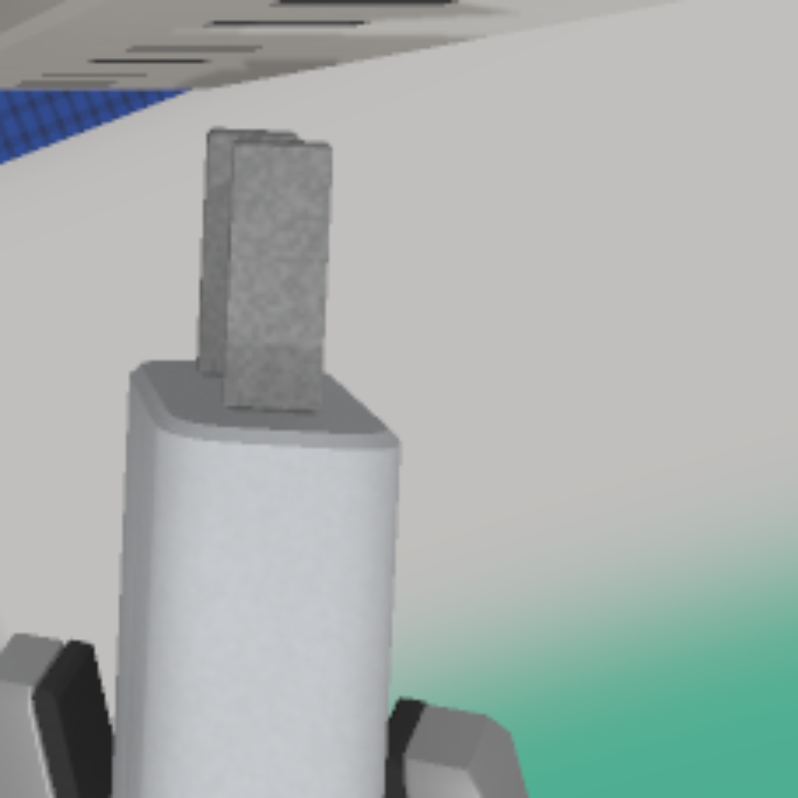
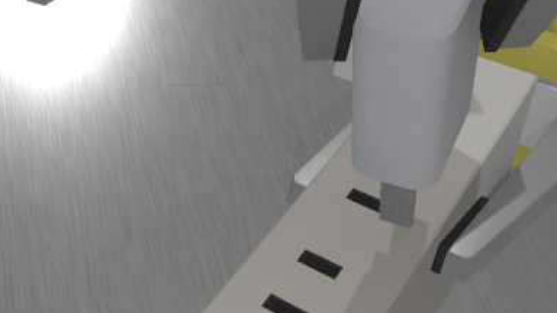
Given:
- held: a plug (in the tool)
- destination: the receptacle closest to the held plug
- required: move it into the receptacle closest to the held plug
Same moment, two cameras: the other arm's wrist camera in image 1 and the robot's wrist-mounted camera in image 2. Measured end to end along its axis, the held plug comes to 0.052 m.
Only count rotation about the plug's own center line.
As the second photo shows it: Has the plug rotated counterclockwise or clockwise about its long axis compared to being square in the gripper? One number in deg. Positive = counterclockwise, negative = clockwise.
-30
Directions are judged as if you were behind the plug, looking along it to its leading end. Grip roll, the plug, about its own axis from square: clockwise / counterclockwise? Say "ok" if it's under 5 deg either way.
Clockwise
